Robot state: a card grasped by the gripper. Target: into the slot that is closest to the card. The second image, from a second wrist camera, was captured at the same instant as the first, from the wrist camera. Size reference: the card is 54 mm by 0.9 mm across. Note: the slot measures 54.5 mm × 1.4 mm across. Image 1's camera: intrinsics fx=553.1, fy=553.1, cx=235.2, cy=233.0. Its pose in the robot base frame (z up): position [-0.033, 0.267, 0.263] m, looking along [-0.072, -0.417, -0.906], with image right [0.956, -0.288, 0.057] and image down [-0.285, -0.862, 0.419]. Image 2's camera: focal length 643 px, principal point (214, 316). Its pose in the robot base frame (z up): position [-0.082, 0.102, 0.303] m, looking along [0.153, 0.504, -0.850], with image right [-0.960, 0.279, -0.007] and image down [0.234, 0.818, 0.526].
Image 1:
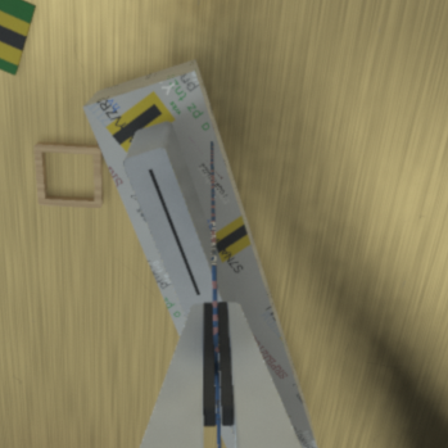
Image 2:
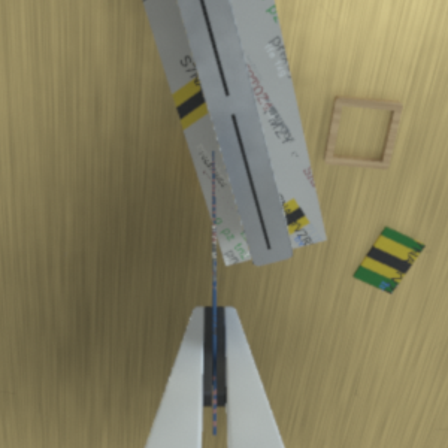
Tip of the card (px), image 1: (214, 215)
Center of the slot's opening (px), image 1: (175, 235)
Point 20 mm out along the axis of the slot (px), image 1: (173, 260)
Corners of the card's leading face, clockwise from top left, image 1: (210, 144), (213, 144), (217, 278), (214, 278)
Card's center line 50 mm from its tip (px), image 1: (215, 289)
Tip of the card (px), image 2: (213, 223)
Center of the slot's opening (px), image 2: (252, 185)
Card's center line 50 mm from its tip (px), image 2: (214, 287)
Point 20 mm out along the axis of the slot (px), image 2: (254, 206)
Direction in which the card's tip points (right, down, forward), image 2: [-0.01, -0.52, 0.86]
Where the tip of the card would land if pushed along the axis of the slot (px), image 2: (213, 214)
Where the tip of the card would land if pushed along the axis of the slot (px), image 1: (213, 206)
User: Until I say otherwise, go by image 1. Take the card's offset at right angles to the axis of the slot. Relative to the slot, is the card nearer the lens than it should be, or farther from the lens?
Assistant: Nearer
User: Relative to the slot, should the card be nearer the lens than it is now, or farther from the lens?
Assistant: Farther
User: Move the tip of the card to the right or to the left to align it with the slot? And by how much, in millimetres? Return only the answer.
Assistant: Left, 13.7 mm
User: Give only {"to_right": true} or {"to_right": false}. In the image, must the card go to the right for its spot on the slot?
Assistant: {"to_right": false}
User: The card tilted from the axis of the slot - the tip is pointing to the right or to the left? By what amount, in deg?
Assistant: Right, 1 deg
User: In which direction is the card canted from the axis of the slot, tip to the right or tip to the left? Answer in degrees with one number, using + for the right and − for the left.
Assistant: +1
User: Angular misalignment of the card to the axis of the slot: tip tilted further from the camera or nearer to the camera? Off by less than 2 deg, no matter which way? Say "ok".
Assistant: ok
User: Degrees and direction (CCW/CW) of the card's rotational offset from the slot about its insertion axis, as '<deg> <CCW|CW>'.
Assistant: 16 CW
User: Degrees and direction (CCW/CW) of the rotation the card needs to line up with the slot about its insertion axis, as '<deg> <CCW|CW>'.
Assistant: 16 CCW
